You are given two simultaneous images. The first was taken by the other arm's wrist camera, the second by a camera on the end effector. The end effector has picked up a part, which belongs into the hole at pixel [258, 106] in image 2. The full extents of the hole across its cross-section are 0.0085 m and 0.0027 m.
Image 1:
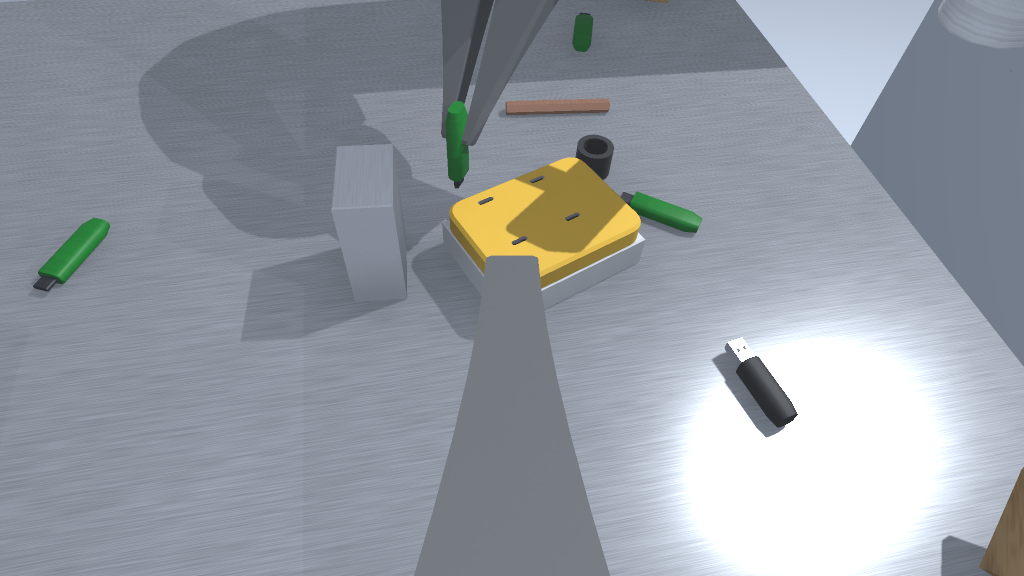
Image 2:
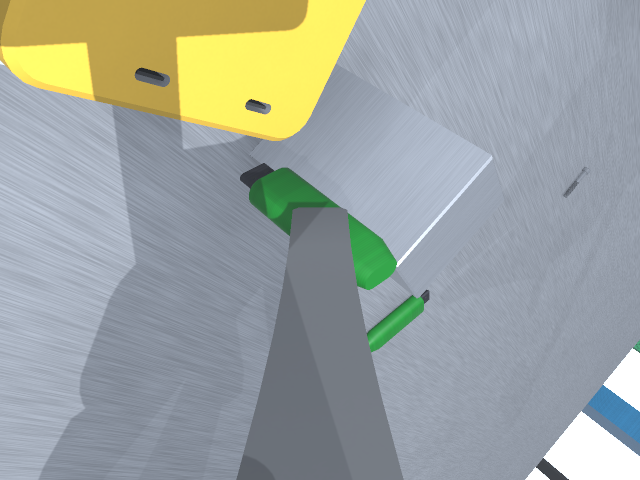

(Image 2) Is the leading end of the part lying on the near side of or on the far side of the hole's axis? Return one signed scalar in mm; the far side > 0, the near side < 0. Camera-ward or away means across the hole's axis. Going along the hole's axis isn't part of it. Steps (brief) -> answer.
Image 2: tip at (252, 171), hole at (258, 106)
Image 1: tip at (459, 183), hole at (485, 200)
Let g be the gap along the axis, d the offset away from image 2's camera, and s the offset downward in image 2
s ≈ 13.5 mm
In image 2 it looks 7.8 mm out along the axis: 0.73 g + 0.69 d - 0.04 s = 7.8
In image 1 it looks -13.5 mm across the axis (right is positive): -0.97 d - 0.24 s = -13.5
Solving: g = 1.4 mm, d = 10.6 mm
Final answer: 10.6
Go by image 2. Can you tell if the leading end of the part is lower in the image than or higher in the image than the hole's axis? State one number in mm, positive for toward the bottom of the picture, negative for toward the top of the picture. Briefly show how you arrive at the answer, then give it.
Tip at (252, 171), hole at (258, 106)
Gap along the axis ≈ 1.5 mm
Pushed straight in, it lands at (249, 168)
Its miss has a component of 55.1 px toward the bottom of the picture
Scale that way ≈ 4.08 px/mm
Offset = 55.1 / 4.08 = 13.5 mm
Final answer: 13.5
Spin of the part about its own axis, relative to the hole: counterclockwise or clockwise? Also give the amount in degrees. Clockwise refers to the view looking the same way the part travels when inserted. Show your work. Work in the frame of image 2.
Across its tip, its midline runs from (239, 178) to (265, 165)
Matched to the hole, that would run from (241, 169) to (263, 173)
So it's rolled about 35° counterclockwise
Final answer: counterclockwise, 35 degrees
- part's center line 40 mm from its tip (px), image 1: (456, 118)
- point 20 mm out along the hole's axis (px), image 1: (486, 170)
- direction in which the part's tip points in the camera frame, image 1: [-0.03, 0.61, 0.79]
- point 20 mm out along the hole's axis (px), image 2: (312, 145)
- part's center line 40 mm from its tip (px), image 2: (361, 259)
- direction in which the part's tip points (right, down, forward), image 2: [-0.65, -0.53, 0.54]
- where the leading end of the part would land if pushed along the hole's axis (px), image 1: (459, 185)
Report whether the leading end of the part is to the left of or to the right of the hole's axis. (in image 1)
left
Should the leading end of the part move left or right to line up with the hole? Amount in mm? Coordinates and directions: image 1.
right, 13.2 mm
